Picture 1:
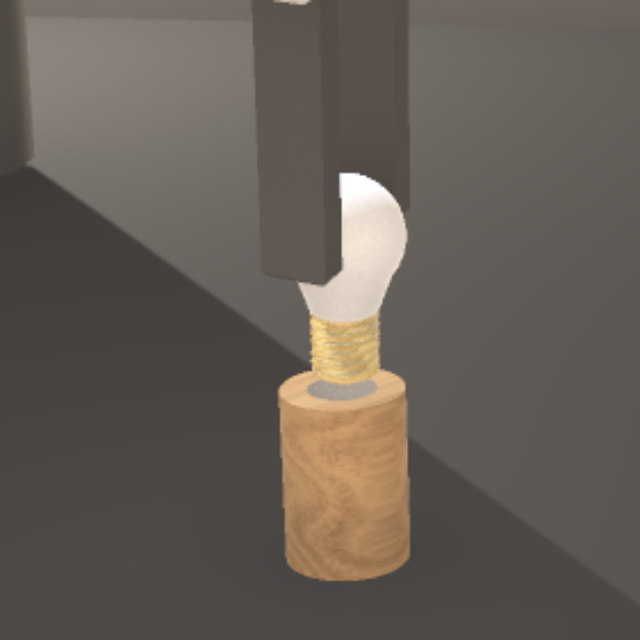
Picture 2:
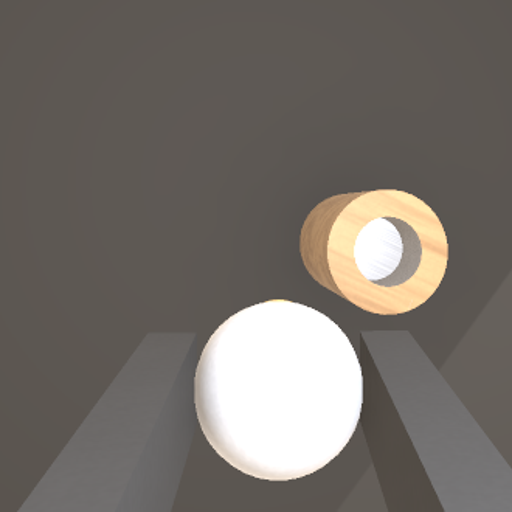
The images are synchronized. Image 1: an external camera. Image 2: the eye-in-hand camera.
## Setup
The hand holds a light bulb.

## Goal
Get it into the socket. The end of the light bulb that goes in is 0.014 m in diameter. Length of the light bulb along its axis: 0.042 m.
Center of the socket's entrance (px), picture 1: (342, 388)
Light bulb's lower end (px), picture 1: (345, 369)
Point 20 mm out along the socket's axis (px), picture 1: (338, 300)
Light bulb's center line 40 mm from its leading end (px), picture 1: (342, 186)
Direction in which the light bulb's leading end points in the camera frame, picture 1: [-0.02, 0.92, 0.40]
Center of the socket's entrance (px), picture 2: (388, 251)
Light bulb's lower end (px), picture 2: (278, 334)
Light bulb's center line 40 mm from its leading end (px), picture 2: (278, 414)
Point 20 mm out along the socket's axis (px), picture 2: (418, 257)
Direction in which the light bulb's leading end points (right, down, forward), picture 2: [-0.01, 0.00, 1.00]
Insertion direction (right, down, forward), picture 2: [-0.13, 0.08, 0.99]
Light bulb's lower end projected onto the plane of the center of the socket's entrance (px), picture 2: (269, 321)
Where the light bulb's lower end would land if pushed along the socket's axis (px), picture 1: (348, 439)

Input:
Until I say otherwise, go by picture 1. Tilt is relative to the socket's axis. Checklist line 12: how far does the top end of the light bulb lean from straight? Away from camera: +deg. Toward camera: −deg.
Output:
-8°

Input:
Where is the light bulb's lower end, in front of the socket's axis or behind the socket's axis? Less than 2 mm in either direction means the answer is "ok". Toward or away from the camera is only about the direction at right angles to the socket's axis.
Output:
In front

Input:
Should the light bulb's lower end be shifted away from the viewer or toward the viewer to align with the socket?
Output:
Away

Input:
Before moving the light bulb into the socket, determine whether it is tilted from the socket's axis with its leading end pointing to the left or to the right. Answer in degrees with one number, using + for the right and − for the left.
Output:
-1

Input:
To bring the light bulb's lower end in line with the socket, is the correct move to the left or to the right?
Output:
Left

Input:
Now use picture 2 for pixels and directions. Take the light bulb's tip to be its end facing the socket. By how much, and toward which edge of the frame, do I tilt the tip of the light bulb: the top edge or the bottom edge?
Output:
5° toward the bottom edge

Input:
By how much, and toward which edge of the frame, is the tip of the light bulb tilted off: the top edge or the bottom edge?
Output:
5° toward the top edge
